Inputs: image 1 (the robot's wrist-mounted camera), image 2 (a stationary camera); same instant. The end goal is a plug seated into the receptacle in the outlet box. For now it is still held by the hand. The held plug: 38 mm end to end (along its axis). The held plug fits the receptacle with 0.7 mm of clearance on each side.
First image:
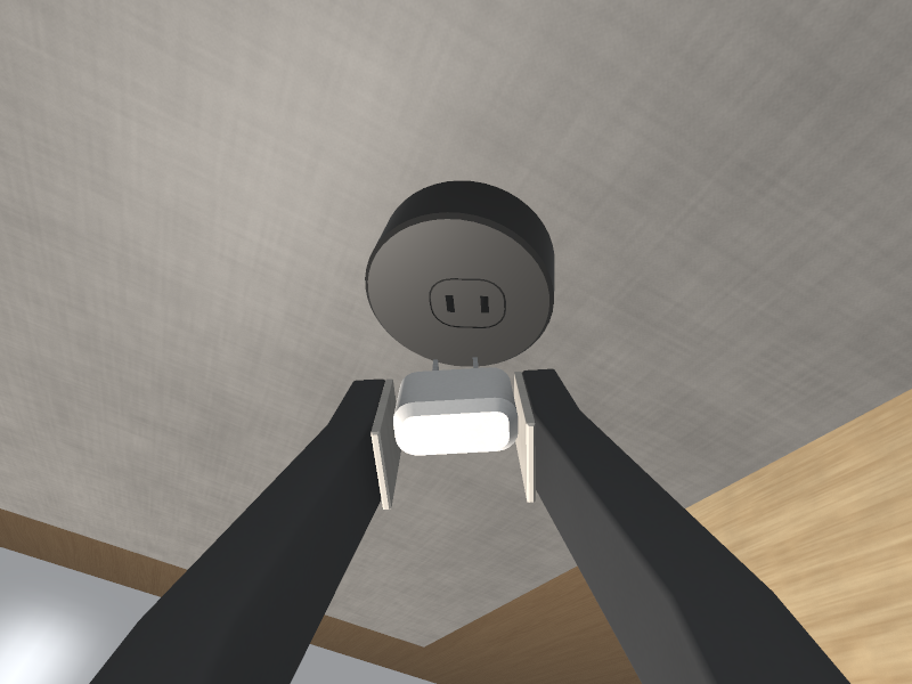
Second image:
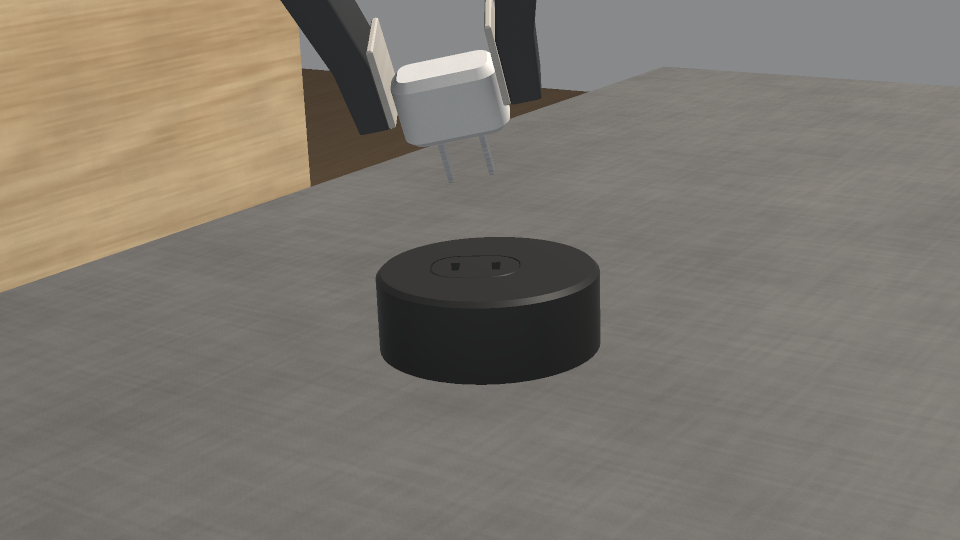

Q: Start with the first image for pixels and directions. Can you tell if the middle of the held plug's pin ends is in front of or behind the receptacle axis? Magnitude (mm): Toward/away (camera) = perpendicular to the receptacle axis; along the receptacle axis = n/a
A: 3.3 mm behind
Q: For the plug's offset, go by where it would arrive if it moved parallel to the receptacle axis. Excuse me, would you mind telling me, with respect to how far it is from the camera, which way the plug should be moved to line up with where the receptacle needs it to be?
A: Nearer the camera
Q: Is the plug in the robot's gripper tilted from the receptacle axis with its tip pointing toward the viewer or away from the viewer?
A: away
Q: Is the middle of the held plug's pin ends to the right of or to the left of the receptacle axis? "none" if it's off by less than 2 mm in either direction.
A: none
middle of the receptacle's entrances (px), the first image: (467, 304)
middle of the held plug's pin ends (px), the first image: (455, 366)
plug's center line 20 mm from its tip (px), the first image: (455, 397)
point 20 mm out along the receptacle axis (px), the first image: (458, 341)
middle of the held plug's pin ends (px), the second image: (471, 173)
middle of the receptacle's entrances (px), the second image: (475, 266)
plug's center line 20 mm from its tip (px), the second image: (456, 118)
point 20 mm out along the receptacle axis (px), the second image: (472, 204)
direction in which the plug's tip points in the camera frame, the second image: [0.23, 0.79, 0.57]
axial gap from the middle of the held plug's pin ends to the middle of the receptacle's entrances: 28.7 mm
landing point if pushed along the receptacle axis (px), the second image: (475, 263)
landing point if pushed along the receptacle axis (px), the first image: (468, 311)
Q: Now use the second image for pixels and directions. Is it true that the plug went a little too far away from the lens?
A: Yes
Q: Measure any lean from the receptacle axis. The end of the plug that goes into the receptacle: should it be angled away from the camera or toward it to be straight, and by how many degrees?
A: Toward the camera, 18°
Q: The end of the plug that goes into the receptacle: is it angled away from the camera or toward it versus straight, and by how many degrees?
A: Away from the camera, 18°
